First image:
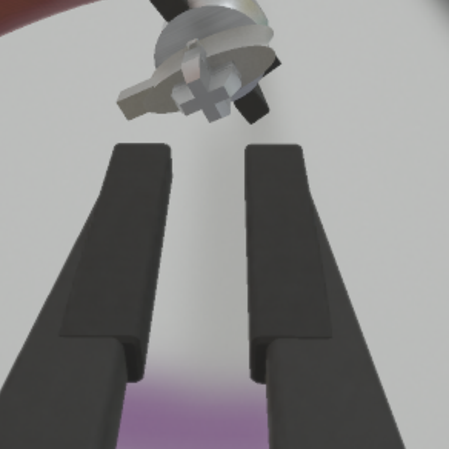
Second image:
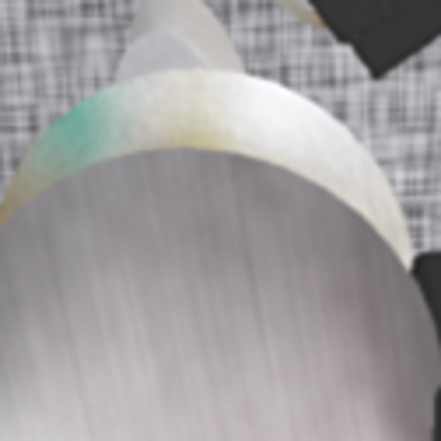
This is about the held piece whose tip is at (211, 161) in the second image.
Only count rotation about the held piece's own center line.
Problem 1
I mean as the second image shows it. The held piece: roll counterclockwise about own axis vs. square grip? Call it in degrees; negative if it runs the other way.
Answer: +10
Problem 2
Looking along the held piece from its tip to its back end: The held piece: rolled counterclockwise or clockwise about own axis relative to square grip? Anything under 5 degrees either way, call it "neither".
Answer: Clockwise
